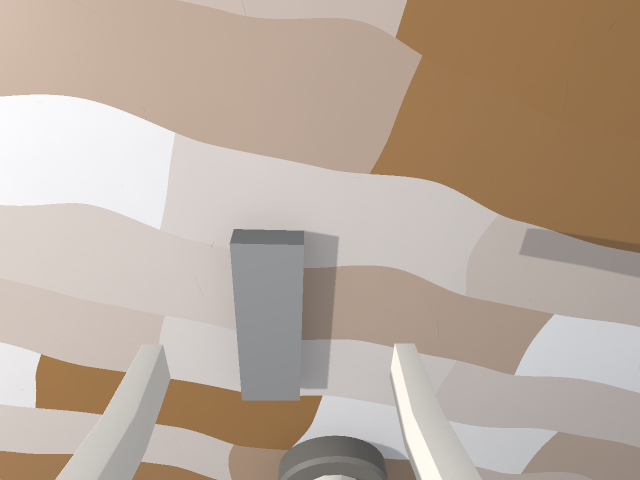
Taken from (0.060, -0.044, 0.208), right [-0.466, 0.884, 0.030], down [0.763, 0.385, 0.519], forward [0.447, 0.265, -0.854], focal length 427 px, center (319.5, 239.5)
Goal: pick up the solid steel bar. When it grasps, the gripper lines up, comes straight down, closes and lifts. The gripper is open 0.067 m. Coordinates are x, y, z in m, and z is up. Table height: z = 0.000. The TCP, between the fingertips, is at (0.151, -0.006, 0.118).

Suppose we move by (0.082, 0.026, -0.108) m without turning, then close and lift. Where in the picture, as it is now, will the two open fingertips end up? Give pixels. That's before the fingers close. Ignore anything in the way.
(216, 325) and (325, 325)

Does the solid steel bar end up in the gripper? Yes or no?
Yes

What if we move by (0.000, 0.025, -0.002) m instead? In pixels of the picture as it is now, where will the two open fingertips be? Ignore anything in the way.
(245, 381) and (455, 379)

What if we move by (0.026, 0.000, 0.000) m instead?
(142, 413) and (348, 411)

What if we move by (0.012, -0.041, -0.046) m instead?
(84, 254) and (263, 255)
